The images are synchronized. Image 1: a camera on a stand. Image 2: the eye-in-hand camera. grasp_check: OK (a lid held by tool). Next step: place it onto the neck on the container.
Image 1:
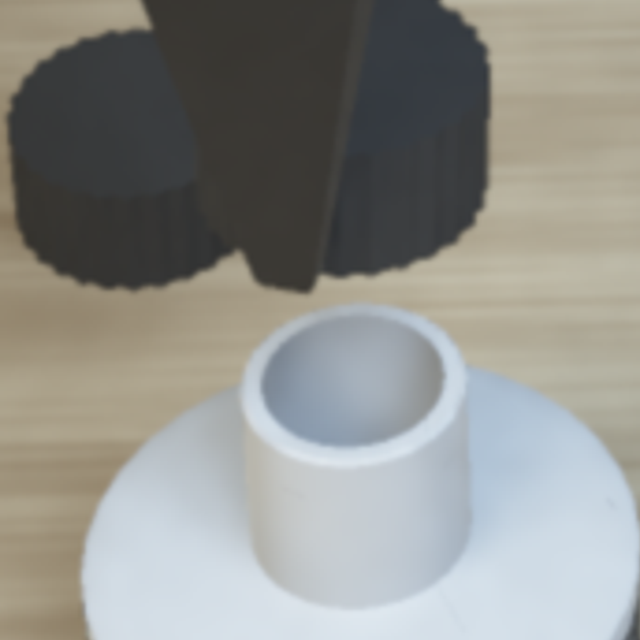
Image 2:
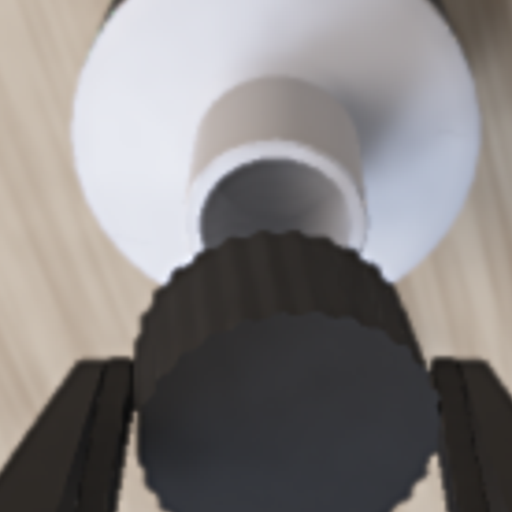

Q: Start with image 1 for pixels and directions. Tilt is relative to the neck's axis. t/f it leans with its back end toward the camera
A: false
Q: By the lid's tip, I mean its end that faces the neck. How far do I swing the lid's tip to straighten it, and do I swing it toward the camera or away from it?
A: 6°, away from the camera
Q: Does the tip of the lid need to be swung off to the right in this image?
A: Yes.
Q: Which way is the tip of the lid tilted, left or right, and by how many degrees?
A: Left, 3 degrees
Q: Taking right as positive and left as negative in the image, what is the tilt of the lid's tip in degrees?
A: -3°
